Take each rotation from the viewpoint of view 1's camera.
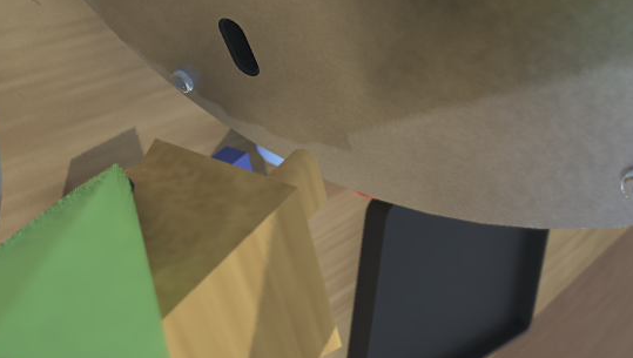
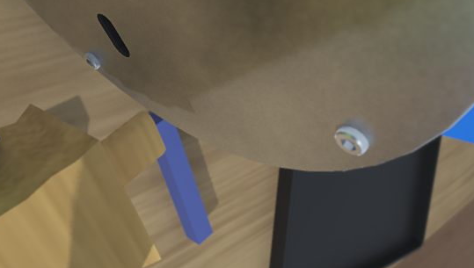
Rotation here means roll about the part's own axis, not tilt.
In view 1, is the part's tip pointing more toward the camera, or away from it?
Away
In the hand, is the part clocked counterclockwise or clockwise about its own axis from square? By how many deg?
Clockwise, 24 degrees
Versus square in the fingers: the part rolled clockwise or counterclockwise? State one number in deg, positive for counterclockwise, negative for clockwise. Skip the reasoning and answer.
-24
